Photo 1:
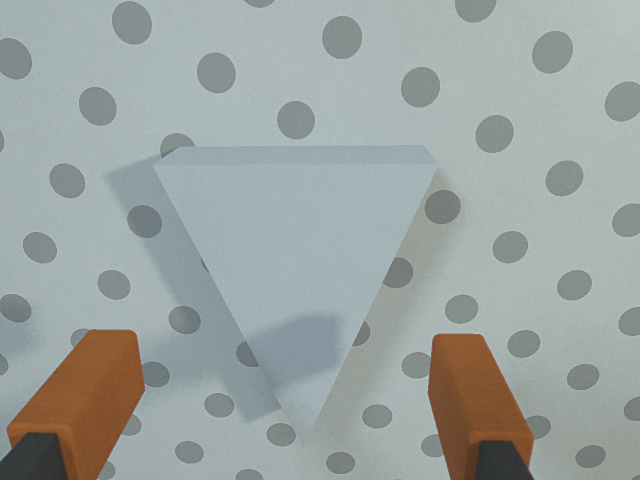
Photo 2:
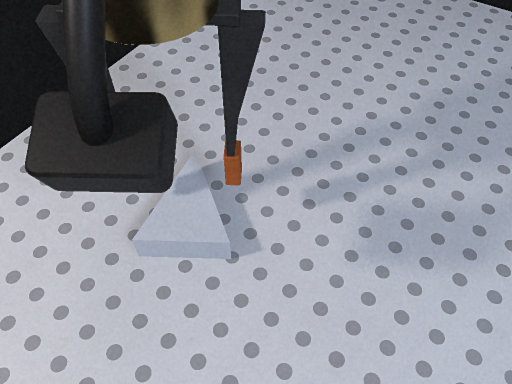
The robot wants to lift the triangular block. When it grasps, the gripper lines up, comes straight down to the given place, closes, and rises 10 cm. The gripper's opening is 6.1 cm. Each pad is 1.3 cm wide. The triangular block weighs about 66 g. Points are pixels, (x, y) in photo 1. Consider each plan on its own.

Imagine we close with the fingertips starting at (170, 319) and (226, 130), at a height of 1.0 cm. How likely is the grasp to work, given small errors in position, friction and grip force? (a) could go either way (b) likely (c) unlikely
a

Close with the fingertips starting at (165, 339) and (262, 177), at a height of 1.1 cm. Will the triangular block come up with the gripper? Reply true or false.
false

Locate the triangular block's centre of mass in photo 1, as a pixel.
(300, 255)

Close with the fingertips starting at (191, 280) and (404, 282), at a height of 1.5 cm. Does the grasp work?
Yes.

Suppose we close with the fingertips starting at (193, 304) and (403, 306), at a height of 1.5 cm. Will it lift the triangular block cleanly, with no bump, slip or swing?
Yes

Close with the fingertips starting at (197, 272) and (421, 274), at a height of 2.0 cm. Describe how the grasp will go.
It's held firmly, and lifts cleanly.

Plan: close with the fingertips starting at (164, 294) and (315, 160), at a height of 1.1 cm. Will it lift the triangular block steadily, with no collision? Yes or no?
No

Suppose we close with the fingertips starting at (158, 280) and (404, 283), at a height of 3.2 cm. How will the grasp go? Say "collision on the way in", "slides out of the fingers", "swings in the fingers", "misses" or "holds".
misses

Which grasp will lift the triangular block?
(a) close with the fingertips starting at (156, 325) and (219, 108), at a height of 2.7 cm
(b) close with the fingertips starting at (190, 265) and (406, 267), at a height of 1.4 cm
(b)
